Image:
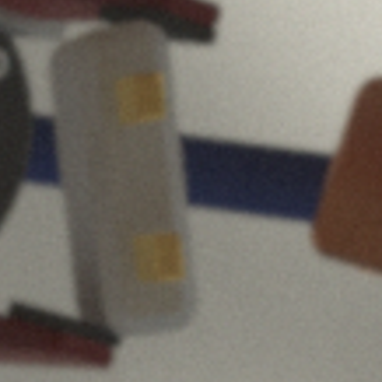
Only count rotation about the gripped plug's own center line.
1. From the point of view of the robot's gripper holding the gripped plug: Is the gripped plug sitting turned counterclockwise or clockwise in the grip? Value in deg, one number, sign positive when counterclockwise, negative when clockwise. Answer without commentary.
-24
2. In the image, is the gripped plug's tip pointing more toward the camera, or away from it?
Toward
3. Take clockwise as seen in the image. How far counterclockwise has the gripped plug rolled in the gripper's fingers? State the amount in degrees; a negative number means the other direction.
24
